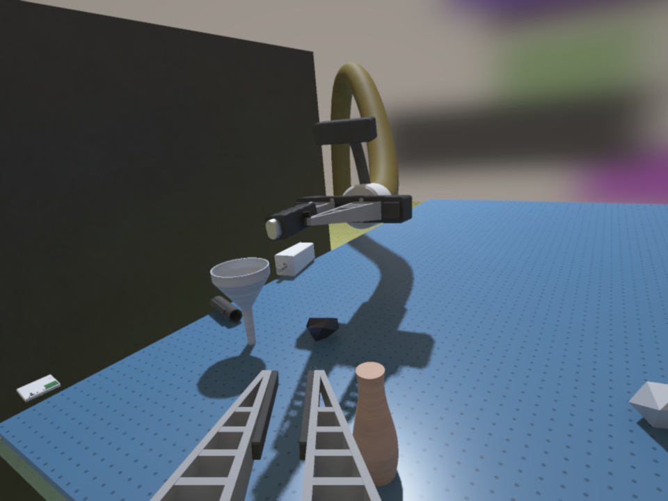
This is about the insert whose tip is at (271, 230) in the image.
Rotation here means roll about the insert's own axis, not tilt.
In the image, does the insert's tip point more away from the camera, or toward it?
Toward
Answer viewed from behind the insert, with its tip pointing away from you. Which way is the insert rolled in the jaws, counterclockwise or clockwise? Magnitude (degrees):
Clockwise, 7°
